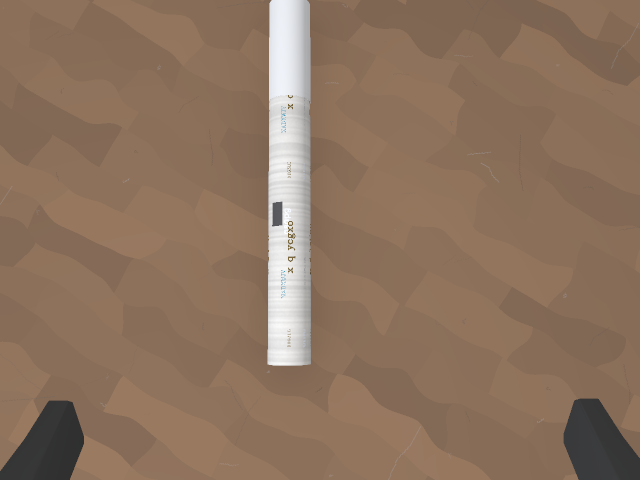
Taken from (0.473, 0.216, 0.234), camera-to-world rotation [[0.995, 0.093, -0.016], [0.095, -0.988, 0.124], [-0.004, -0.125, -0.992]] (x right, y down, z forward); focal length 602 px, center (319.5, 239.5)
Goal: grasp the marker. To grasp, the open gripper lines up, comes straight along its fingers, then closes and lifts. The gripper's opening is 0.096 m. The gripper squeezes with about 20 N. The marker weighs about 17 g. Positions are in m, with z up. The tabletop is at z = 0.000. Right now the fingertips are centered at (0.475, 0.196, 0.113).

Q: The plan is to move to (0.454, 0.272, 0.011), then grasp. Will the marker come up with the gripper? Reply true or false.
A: true

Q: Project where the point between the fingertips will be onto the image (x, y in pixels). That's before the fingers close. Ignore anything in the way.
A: (286, 162)
